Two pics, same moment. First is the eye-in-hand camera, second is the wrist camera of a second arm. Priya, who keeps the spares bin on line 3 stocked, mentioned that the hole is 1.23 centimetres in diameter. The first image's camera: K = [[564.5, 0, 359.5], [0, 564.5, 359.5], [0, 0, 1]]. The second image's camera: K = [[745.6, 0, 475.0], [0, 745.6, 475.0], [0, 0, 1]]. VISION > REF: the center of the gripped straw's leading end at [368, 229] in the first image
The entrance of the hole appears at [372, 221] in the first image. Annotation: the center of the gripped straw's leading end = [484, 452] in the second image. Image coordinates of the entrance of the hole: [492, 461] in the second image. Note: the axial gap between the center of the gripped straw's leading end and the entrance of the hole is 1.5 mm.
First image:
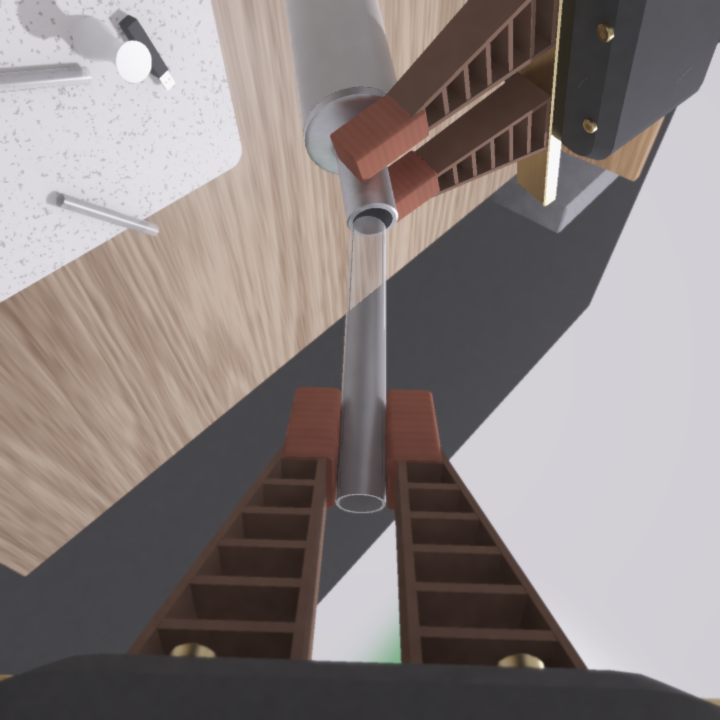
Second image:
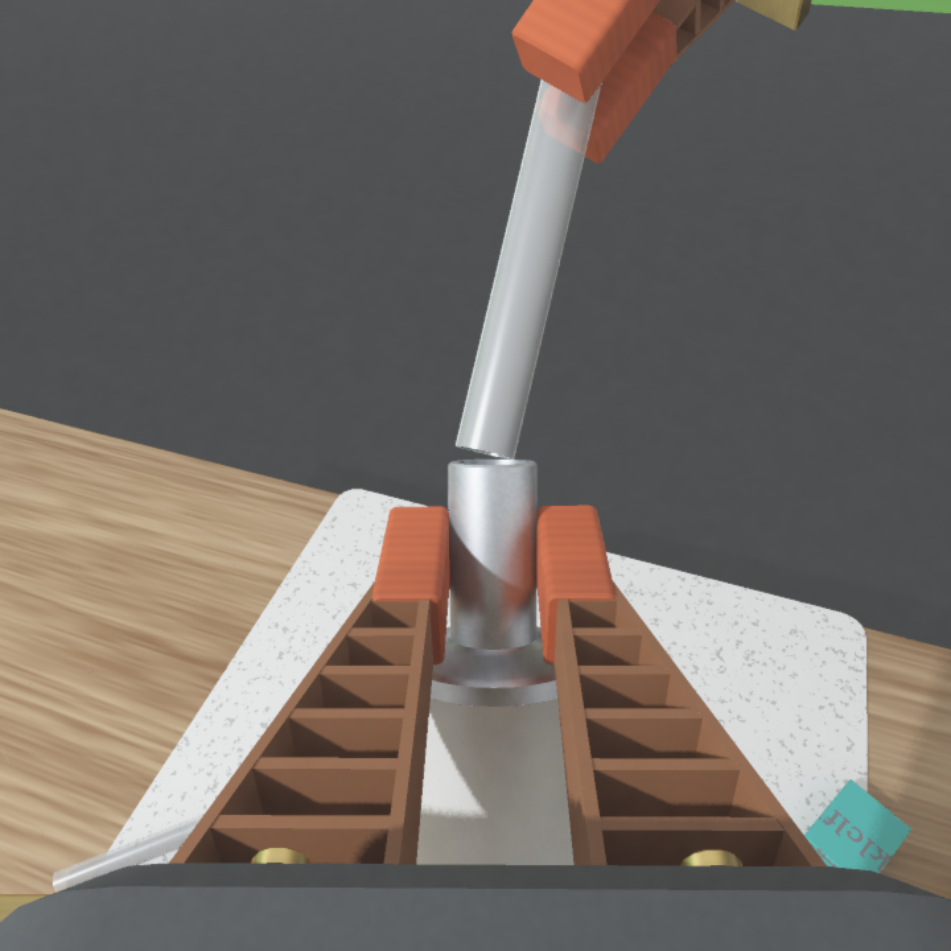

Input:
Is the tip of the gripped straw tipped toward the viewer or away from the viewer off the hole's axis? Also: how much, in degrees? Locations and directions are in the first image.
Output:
13° away

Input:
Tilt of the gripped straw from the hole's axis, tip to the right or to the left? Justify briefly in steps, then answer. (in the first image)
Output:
Tip at [368, 229]
50 mm back along its center line: [364, 364]
If it were straight, that would be at [396, 381]
The difference has a component of 27.1 px to the left
At about 3.88 px/mm, that's 27.1 / 3.88 = 7.0 mm
Its tail end leans asin(7.0 / 50) = 8° that way, so its tip points to the right
Answer: right
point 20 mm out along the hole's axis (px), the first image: [383, 277]
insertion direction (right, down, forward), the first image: [-0.14, -0.90, 0.41]
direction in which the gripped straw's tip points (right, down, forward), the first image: [0.03, -0.81, 0.59]
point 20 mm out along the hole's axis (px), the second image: [491, 345]
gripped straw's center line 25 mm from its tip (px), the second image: [516, 315]
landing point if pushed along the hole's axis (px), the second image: [484, 461]
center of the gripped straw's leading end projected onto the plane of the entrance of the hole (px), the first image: [367, 225]

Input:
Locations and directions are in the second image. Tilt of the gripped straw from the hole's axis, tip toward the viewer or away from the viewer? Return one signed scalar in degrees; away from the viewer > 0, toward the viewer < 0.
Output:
-7

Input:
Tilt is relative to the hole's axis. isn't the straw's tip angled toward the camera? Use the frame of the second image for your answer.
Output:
yes

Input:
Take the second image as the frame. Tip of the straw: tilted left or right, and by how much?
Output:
Left by 14°

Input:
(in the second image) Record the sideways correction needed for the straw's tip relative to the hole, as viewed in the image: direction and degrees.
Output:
Right, 14°
